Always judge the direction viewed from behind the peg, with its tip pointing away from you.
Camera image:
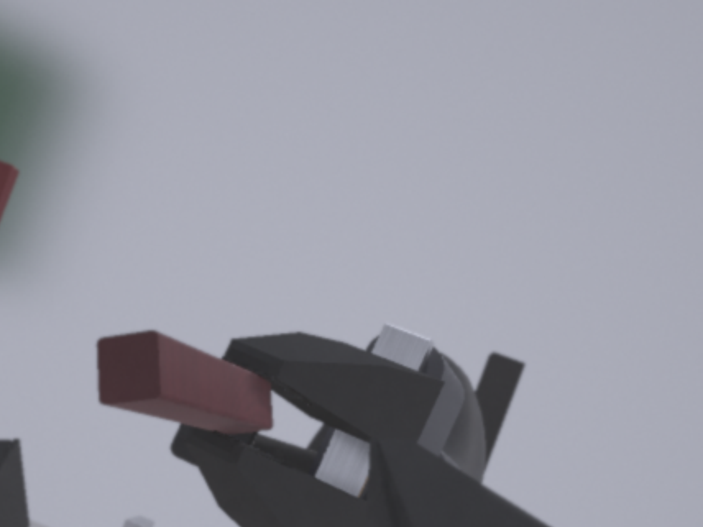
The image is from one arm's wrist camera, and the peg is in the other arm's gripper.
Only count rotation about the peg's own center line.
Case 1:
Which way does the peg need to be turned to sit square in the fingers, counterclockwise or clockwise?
Counterclockwise

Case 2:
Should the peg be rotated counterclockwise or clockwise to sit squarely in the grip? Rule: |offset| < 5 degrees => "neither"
Counterclockwise
